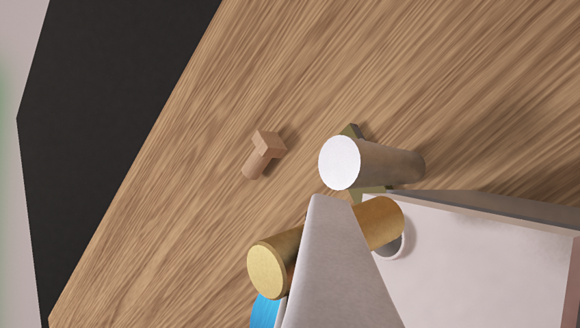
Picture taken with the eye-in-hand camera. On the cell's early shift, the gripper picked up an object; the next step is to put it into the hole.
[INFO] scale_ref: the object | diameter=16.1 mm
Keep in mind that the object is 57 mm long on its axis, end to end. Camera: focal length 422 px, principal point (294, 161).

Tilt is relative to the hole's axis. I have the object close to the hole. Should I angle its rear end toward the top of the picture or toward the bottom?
Top
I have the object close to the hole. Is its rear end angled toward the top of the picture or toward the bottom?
Bottom
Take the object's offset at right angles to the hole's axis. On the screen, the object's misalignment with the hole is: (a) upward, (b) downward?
(a) upward
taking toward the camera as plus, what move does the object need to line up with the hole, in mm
-14.7 mm
